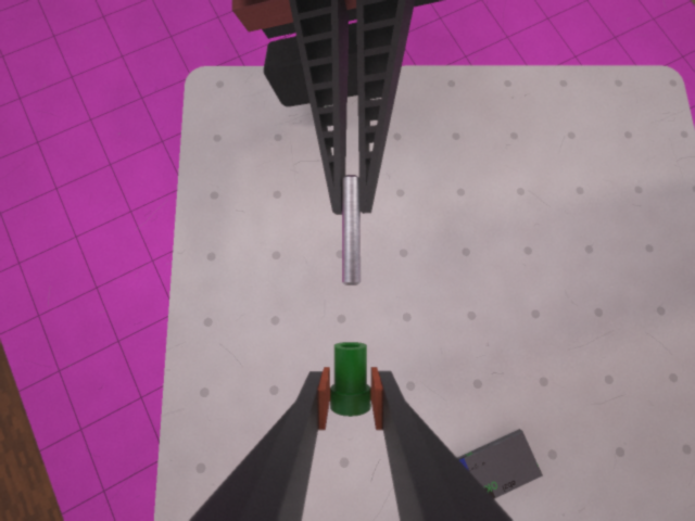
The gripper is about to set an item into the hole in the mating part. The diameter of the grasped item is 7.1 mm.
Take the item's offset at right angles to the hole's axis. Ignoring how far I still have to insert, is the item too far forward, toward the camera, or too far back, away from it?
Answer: It's too far forward.

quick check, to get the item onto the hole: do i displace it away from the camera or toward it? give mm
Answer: away from the camera, 7.1 mm

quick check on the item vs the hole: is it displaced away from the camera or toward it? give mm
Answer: toward the camera, 7.1 mm
